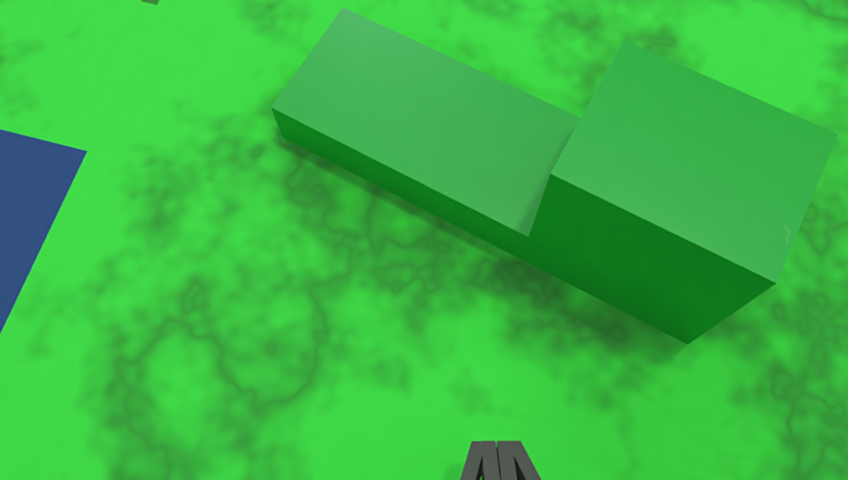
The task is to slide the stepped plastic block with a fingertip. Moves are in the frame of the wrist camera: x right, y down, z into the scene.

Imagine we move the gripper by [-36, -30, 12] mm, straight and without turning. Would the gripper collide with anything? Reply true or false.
false
